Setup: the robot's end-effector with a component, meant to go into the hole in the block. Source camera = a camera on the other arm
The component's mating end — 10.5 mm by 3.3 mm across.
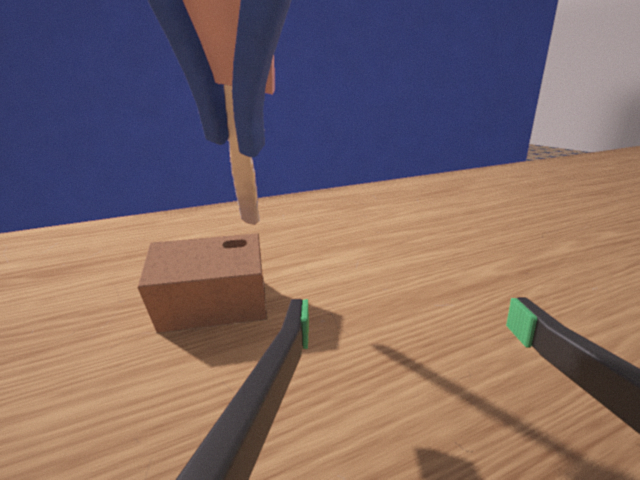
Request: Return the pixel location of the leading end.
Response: (250, 222)
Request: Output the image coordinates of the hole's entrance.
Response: (234, 243)
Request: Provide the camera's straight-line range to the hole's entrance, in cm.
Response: 21.5 cm
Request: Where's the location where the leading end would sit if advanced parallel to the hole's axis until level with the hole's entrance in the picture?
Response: (253, 247)
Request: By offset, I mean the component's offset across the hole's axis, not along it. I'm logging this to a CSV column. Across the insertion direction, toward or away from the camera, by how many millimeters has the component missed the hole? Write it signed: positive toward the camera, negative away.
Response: 5.8
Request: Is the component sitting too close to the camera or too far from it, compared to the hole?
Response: Too close
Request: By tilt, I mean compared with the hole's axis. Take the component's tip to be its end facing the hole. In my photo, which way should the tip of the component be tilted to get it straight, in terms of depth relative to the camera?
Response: Toward the camera
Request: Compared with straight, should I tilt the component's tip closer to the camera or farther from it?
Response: Closer to the camera.
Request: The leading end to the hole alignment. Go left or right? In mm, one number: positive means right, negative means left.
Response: -10.4
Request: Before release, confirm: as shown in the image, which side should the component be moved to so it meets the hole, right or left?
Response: Left
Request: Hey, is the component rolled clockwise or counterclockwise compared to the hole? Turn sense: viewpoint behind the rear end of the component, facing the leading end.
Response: Clockwise
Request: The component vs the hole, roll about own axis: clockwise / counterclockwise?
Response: Clockwise
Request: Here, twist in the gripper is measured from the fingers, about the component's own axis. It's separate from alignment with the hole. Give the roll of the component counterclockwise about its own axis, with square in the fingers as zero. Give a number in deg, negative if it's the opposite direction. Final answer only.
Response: 12.6
